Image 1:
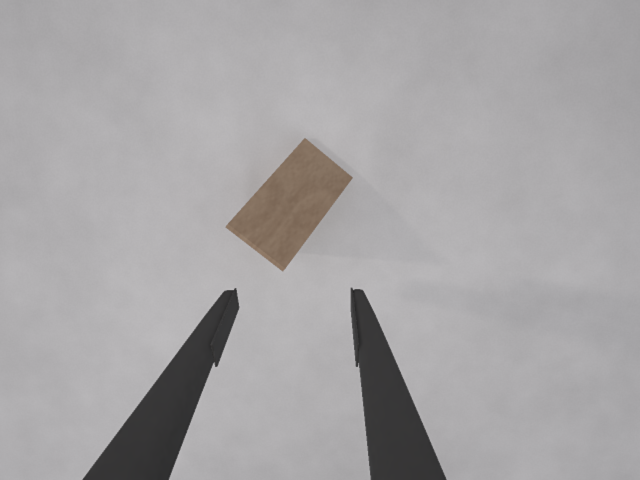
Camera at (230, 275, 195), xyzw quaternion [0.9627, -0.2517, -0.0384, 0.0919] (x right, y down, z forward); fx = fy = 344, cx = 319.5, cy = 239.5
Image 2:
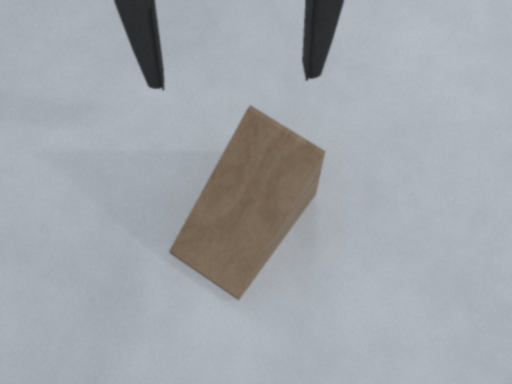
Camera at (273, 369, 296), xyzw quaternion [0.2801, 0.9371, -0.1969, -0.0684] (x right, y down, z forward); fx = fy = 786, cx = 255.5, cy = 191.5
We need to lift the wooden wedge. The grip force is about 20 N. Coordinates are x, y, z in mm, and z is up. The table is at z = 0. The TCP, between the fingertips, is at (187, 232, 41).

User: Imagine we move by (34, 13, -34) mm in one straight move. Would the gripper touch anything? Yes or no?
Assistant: Yes

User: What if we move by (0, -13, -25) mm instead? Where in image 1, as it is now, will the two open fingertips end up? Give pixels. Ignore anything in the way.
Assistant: (262, 301) and (359, 301)

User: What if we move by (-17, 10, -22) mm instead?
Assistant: (210, 281) and (309, 281)

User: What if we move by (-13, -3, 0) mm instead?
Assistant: (219, 315) and (329, 314)

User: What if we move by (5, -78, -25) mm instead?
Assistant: (328, 390) and (421, 390)
